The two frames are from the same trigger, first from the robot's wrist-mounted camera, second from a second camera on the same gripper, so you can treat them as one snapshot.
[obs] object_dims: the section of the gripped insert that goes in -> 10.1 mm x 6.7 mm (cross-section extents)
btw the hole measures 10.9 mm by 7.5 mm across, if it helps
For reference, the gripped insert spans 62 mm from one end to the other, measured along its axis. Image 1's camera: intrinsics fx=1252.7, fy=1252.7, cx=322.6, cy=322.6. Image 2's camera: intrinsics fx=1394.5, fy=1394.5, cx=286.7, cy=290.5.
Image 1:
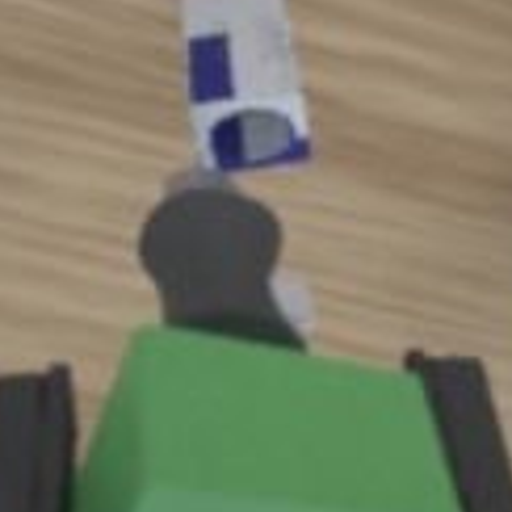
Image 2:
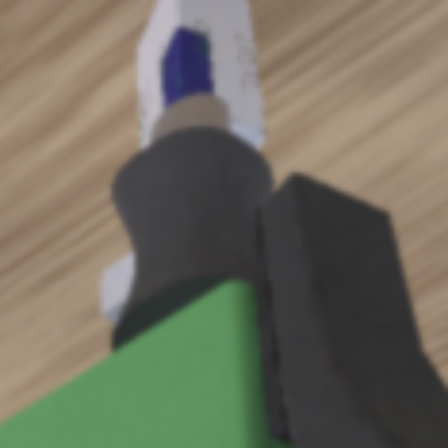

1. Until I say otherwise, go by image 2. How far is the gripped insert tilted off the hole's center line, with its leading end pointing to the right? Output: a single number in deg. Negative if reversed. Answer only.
1
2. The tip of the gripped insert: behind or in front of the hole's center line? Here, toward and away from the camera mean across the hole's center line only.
In front
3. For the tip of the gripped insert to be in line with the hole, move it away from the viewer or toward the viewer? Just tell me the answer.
Away
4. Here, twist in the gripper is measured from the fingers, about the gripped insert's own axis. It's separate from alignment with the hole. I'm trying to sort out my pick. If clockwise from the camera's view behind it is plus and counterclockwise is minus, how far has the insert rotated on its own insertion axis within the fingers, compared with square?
19°
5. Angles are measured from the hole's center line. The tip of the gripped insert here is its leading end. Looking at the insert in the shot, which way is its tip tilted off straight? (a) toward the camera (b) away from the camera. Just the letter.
a
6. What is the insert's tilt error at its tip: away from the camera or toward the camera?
The tip is off by 2° toward the camera.
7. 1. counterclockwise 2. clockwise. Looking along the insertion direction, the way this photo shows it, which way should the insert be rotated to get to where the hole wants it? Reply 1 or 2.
1
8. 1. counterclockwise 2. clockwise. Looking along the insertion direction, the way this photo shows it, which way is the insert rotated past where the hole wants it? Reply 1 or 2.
2
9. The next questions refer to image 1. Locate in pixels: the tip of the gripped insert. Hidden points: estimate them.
(202, 189)
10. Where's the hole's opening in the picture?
(251, 136)
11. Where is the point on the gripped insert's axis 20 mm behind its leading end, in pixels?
(217, 294)
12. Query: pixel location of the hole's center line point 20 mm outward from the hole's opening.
(265, 237)
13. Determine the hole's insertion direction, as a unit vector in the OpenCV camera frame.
[-0.12, -0.67, 0.74]
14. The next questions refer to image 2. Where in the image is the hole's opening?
(203, 164)
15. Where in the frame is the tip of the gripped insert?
(189, 123)
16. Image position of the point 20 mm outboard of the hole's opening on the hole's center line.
(213, 283)
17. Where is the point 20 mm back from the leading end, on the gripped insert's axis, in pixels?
(196, 249)
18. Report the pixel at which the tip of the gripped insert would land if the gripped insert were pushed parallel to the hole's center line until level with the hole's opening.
(188, 107)
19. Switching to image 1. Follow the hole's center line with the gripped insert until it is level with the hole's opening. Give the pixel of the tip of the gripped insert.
(201, 175)
